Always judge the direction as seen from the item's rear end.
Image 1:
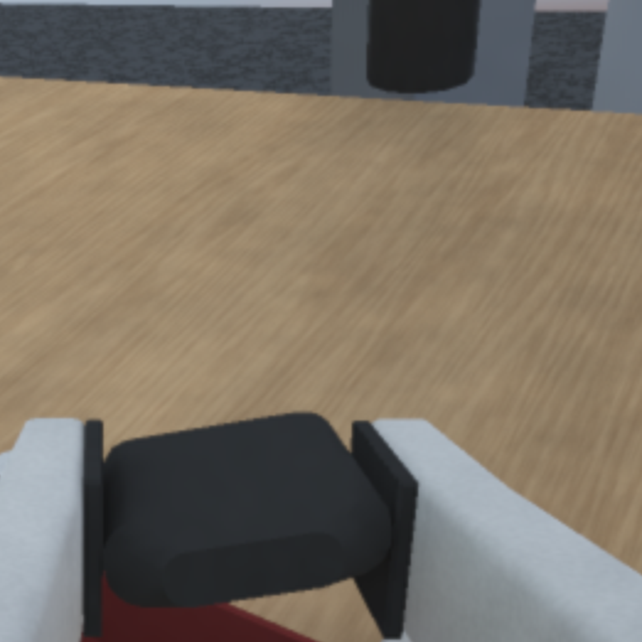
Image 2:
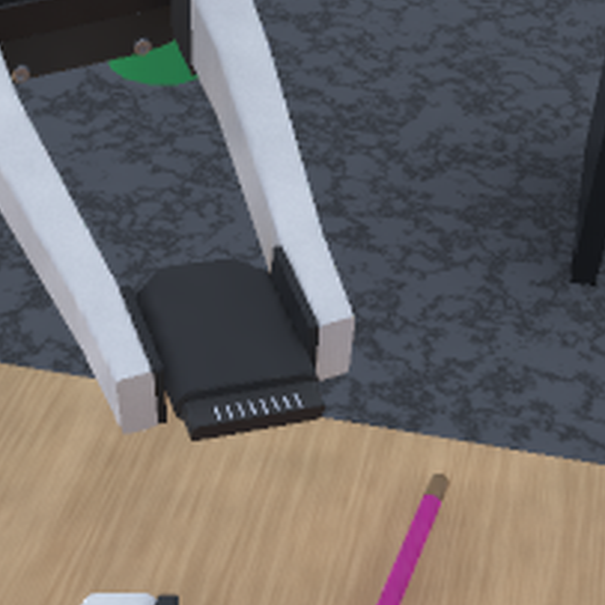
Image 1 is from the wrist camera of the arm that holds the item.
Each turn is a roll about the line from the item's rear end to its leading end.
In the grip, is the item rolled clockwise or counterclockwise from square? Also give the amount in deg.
counterclockwise, 10 degrees
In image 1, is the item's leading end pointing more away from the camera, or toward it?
away
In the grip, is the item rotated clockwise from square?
no
